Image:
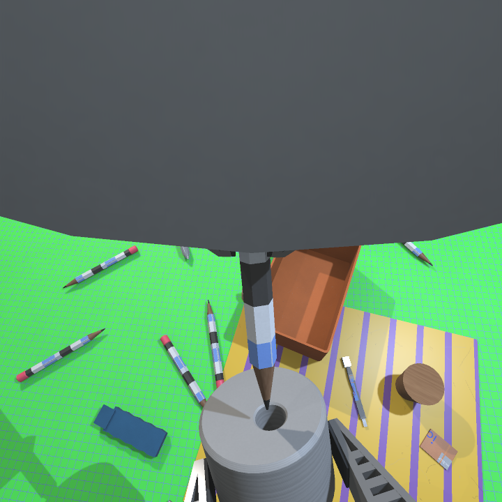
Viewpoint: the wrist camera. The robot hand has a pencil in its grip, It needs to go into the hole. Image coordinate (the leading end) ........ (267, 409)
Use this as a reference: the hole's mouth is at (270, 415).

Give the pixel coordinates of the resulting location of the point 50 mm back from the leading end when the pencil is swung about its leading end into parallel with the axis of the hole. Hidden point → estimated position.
(244, 297)
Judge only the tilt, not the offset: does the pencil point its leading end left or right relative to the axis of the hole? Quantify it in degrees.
Left, 5°
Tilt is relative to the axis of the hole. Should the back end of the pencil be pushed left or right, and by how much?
Left, 5°
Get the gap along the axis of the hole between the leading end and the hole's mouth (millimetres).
8.1 mm
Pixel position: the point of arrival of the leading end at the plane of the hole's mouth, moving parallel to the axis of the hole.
(270, 424)
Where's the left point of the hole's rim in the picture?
(254, 419)
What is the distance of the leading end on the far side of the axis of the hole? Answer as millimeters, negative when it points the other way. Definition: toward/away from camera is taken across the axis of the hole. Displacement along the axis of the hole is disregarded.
-4.4
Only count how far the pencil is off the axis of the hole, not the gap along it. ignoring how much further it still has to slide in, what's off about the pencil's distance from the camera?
it's too close
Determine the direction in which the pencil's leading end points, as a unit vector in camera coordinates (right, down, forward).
[0.08, 0.95, 0.30]
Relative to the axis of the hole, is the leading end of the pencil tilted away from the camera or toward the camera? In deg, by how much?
0°
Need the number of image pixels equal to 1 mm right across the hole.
2.4
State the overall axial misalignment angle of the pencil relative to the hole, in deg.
5°
